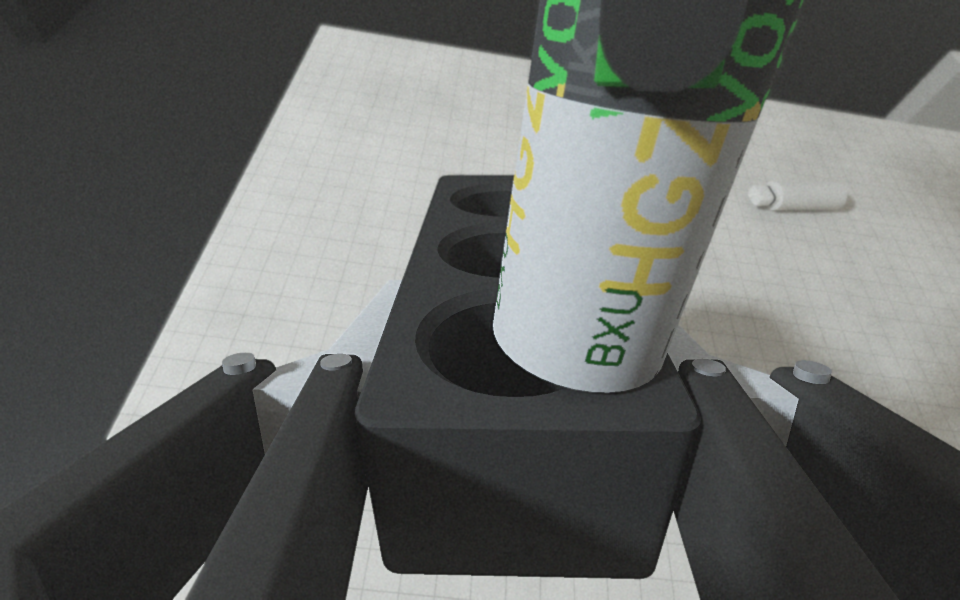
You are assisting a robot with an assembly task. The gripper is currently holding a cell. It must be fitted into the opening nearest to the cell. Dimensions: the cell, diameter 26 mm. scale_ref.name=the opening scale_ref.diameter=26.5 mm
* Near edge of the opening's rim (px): (500, 386)
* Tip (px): (576, 335)
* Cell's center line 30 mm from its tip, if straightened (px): (599, 133)
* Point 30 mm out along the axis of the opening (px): (515, 141)
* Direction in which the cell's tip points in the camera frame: [-0.10, 0.85, 0.52]
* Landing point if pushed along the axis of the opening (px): (575, 343)

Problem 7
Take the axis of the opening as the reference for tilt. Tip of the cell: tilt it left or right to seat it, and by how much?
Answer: Right by 6°

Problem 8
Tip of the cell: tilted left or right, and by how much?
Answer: Left by 6°
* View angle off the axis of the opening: 56°
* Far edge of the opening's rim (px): (517, 293)
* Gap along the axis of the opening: 1 mm

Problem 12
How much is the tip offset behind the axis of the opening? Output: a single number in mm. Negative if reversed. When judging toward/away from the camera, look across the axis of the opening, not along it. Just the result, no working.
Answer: -2

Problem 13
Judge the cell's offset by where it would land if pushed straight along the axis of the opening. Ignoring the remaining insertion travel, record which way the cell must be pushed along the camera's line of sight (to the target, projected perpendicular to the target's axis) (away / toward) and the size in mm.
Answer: Away, 2 mm

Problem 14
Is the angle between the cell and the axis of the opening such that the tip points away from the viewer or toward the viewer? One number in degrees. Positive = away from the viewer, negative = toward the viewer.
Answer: 0
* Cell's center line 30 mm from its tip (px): (627, 136)
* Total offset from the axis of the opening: 10 mm
